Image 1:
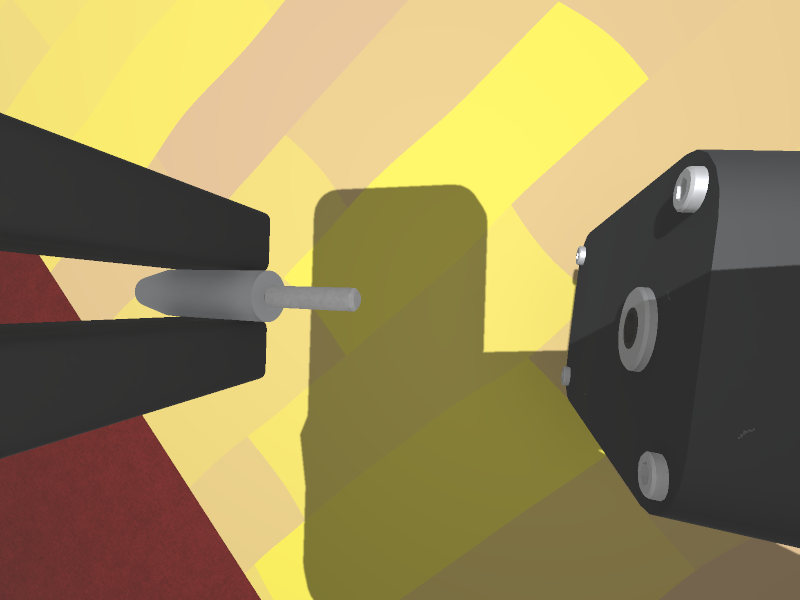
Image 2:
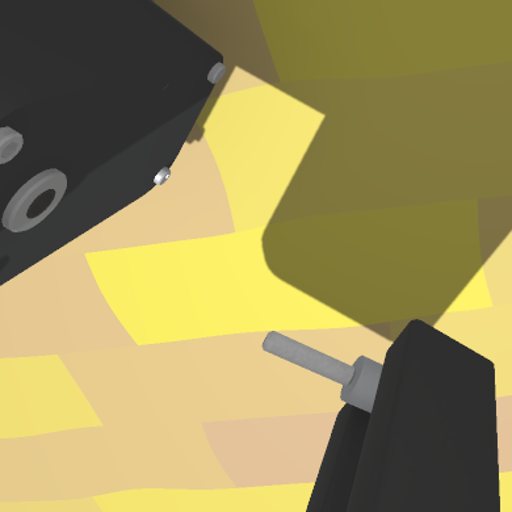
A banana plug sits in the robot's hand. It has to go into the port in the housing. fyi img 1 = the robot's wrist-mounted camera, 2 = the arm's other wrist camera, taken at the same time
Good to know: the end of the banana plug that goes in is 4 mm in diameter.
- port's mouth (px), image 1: (630, 328)
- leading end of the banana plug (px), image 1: (357, 299)
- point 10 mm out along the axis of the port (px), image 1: (556, 319)
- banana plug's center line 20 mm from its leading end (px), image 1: (260, 296)
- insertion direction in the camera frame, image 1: [0.96, 0.12, -0.25]
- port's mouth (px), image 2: (41, 203)
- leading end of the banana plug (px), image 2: (265, 338)
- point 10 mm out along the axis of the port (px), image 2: (100, 239)
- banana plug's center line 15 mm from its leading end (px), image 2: (338, 371)
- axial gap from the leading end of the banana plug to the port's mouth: 41.6 mm
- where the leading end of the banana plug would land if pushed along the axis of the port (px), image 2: (39, 201)
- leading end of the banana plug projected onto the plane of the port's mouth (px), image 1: (631, 333)
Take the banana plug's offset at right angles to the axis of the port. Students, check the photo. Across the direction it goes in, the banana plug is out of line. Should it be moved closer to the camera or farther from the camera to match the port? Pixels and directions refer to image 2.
Farther
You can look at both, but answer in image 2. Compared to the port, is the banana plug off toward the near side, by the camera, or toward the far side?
Toward the near side, 1.0 mm.
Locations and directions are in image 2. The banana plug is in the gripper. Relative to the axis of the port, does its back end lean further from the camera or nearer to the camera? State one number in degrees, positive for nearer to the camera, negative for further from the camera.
-1
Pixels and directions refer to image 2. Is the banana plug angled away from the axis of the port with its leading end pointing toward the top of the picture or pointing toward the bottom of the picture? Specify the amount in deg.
7° down
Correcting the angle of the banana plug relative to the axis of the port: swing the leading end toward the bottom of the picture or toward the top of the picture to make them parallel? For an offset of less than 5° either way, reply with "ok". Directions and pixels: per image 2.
up
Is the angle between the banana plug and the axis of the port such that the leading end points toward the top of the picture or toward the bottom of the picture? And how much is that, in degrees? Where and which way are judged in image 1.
4° up
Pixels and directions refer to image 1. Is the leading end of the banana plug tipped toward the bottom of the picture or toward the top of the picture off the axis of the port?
up
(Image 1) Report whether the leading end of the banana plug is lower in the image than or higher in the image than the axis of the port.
lower
